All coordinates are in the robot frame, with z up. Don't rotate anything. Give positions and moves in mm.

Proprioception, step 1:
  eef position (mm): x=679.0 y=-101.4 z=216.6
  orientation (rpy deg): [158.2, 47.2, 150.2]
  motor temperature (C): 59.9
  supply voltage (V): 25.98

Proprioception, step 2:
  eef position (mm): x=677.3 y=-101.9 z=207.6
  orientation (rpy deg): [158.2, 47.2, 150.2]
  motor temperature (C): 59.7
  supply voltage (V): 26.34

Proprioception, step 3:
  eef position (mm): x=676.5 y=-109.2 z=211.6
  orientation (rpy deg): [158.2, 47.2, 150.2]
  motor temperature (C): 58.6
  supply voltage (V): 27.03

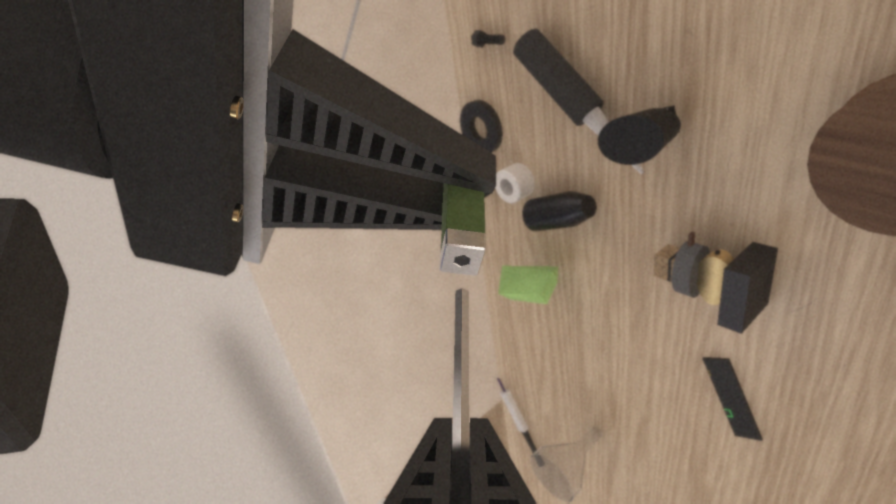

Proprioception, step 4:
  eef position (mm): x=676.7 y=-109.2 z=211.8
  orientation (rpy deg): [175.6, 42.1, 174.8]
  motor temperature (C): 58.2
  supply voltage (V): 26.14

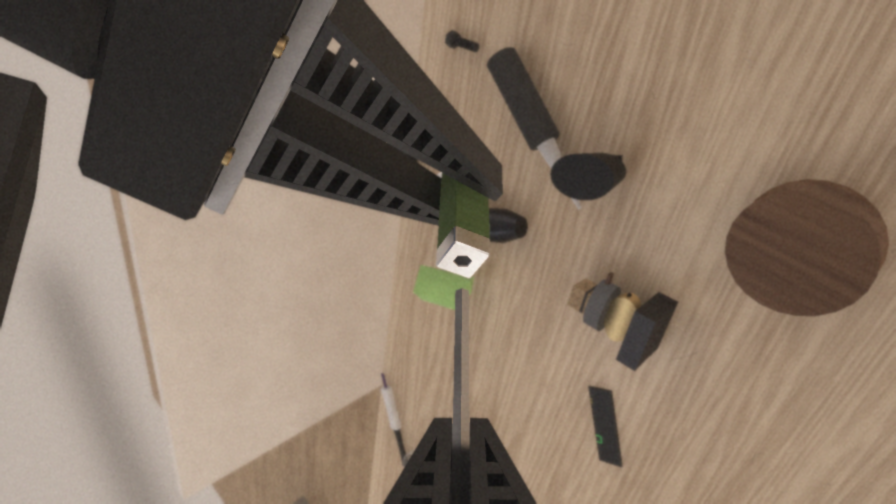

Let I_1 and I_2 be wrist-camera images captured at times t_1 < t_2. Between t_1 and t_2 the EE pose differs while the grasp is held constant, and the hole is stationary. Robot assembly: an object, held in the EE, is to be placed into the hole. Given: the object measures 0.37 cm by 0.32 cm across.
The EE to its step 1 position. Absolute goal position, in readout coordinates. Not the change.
x=679.0 y=-101.4 z=216.6
